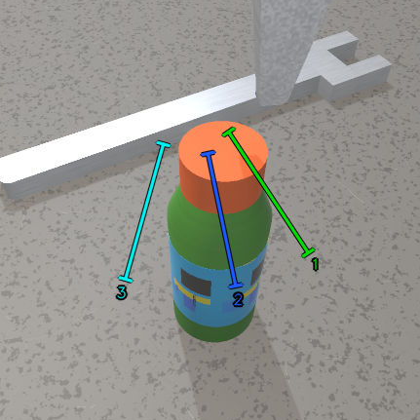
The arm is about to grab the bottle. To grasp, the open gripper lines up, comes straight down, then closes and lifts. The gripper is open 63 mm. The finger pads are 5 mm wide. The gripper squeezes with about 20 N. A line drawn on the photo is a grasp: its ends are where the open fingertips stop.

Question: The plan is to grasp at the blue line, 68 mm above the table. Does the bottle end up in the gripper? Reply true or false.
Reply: true
